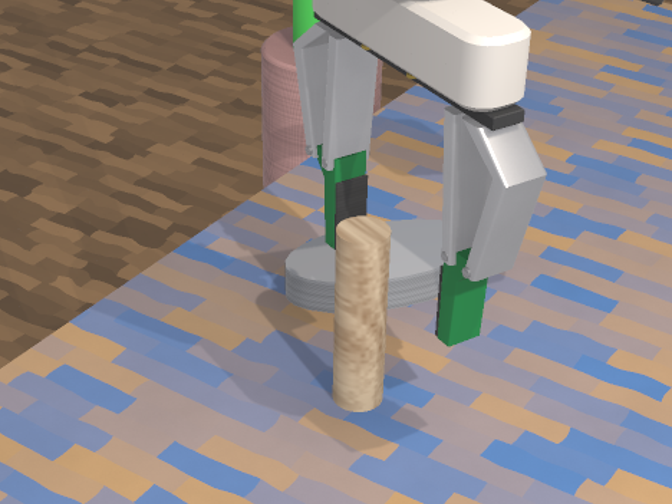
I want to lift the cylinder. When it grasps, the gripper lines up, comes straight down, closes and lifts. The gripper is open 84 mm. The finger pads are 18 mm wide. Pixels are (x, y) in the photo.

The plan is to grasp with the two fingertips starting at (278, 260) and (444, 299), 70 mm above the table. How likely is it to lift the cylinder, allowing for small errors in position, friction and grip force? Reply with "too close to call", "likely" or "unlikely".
likely
